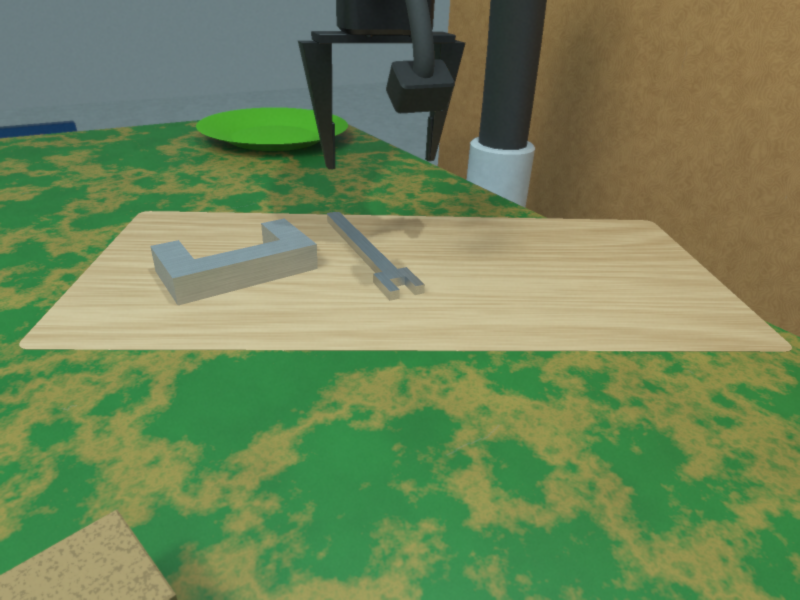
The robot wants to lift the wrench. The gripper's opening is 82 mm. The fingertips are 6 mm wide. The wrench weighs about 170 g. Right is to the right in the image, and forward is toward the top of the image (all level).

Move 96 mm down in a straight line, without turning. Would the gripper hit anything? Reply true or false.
true
